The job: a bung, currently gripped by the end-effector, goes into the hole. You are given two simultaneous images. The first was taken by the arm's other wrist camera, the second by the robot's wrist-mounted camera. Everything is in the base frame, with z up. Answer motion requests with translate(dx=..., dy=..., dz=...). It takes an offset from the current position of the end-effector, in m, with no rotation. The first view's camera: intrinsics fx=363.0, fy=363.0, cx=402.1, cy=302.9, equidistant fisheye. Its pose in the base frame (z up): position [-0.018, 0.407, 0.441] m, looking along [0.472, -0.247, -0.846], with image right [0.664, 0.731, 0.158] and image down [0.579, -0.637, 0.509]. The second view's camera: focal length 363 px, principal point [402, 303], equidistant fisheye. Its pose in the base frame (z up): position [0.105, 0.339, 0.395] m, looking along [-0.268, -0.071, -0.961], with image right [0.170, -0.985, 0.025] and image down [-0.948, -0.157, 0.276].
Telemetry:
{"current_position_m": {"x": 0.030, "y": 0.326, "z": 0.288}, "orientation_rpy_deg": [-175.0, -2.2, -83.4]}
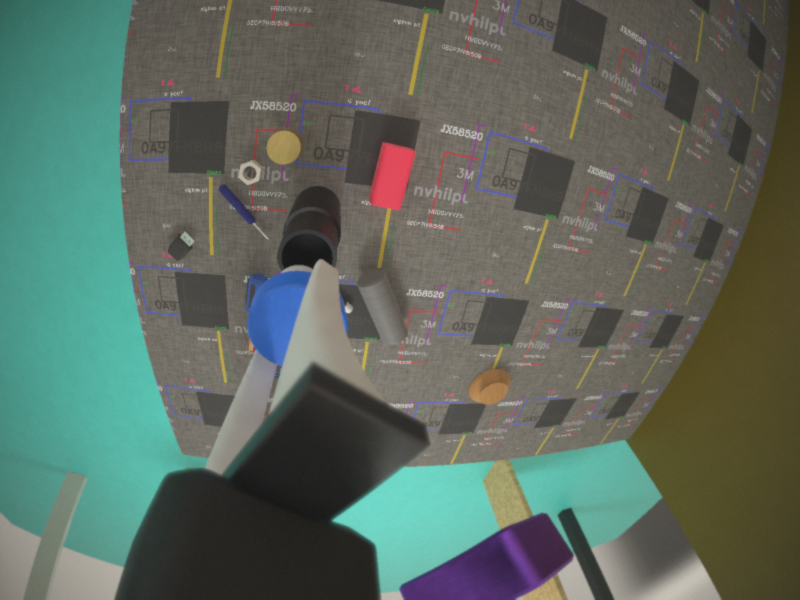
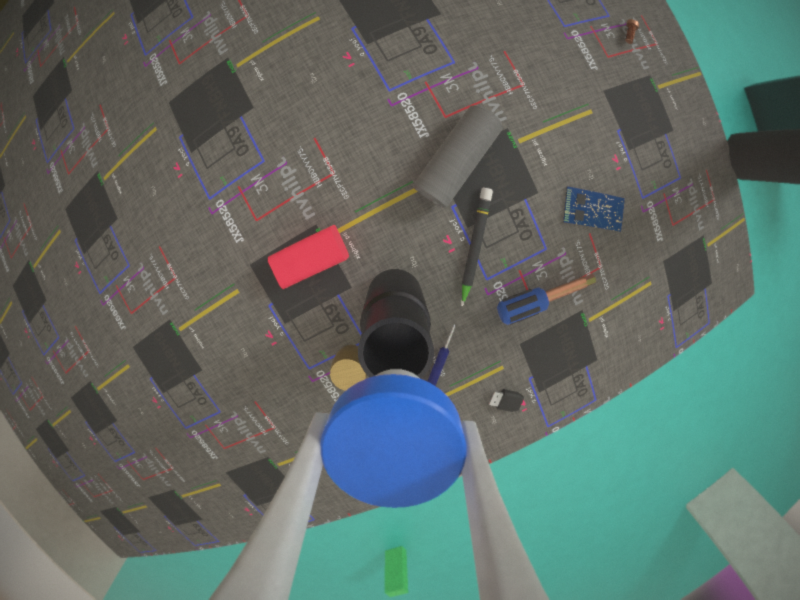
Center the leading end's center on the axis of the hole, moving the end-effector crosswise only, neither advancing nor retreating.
translate(dx=0.002, dy=0.000, dz=0.000)
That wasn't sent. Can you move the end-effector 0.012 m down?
translate(dx=0.000, dy=0.000, dz=-0.012)
